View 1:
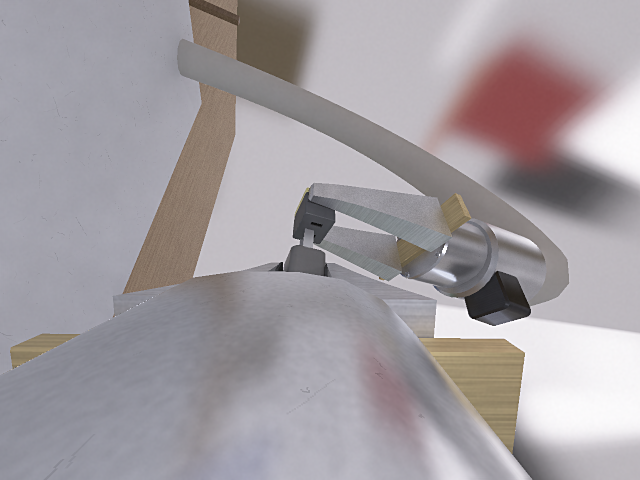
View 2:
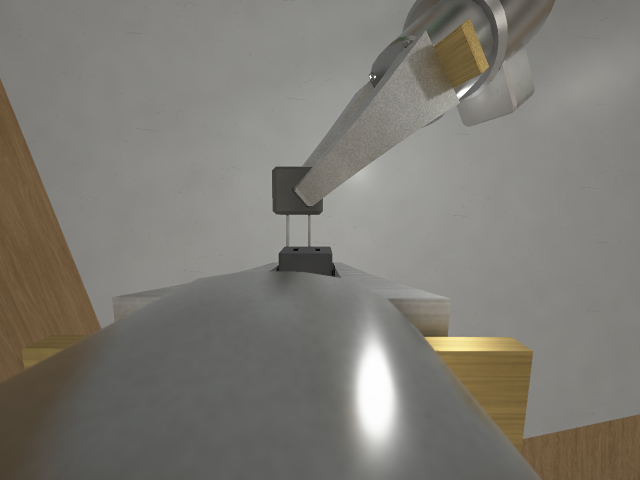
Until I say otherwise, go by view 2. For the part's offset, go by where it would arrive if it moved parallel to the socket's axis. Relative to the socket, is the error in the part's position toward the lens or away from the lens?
Away from the lens
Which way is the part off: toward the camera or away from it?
Away from the camera, 3 mm.
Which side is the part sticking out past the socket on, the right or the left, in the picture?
left
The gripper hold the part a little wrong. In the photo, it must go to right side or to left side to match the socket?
Right side
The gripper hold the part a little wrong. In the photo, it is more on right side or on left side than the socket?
Left side
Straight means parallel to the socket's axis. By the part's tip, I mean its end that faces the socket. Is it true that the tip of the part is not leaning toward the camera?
No
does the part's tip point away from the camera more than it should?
no
